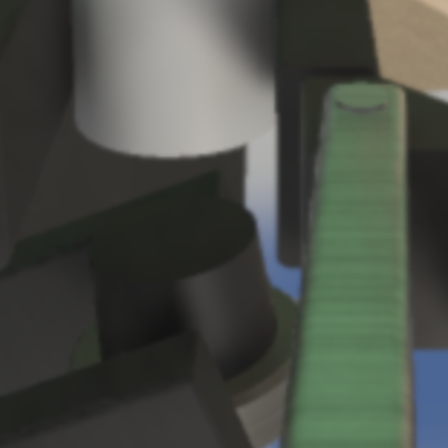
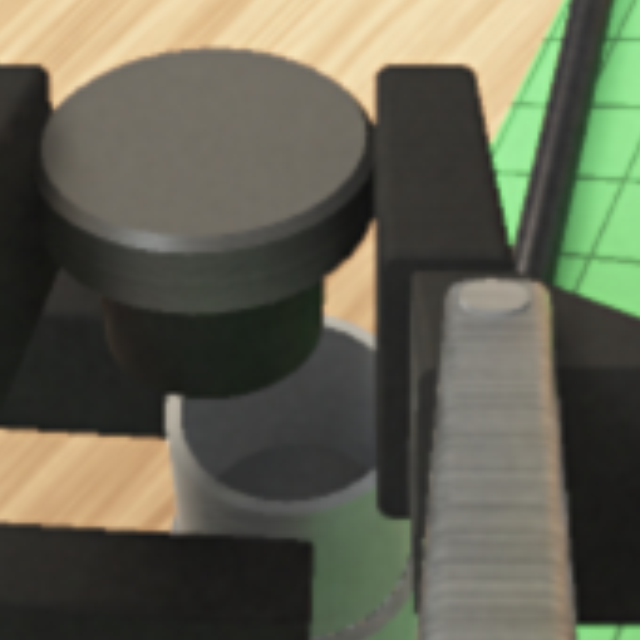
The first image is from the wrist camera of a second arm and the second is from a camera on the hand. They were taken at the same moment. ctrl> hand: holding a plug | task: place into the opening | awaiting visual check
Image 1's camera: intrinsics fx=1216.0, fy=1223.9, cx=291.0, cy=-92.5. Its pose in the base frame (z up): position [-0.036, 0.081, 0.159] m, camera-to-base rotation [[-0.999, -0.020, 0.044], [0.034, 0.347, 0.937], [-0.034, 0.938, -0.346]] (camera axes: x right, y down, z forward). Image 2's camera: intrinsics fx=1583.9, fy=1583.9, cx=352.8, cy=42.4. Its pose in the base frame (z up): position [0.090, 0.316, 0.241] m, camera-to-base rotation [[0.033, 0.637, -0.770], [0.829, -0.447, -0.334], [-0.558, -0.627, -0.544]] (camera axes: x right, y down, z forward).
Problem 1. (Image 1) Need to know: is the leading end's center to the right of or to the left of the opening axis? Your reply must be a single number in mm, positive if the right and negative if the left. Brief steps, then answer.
Leading end at (173, 236), opening at (178, 112)
Gap along the axis ≈ 13.7 mm
Pushed straight in, it lands at (170, 135)
Its miss has a component of 8.2 px to the left
Scale that way ≈ 7.91 px/mm
Offset = 8.2 / 7.91 = 1.0 mm
=> -1.0
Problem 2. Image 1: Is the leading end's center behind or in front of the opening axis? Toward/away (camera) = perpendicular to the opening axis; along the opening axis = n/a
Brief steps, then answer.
Image 1: leading end at (173, 236), opening at (178, 112)
Image 2: leading end at (215, 321), opening at (291, 406)
Let g be the gap along the axis, d the offset away from image 1's camera, and s the offset to the right in image 1
s ≈ -1.0 mm
In image 1 it looks 15.4 mm out along the axis: 0.92 g - 0.39 d = 15.4
In image 2 it looks -7.1 mm across the axis (right is positive): 0.98 d + 0.18 s = -7.1
Solving: g = 13.7 mm, d = -7.1 mm
=> in front
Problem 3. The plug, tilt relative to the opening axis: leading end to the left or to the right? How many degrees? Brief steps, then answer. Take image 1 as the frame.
Leading end at (173, 236)
10 mm back along its center line: (184, 307)
If it were straight, that would be at (175, 307)
The difference has a component of 9.4 px to the right
At about 7.81 px/mm, that's 9.4 / 7.81 = 1.2 mm
Its back end leans asin(1.2 / 10) = 7° that way, so its leading end points to the left
=> left, 7°
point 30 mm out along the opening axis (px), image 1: (183, 320)
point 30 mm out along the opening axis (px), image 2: (282, 204)
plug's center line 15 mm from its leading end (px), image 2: (208, 202)
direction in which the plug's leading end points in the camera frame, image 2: [0.00, 0.85, 0.53]
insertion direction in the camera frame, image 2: [0.00, 0.78, 0.63]
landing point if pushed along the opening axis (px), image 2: (223, 408)
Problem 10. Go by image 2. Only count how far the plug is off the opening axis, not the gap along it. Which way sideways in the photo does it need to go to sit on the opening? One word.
right
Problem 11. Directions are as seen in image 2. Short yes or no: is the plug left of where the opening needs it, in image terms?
Yes
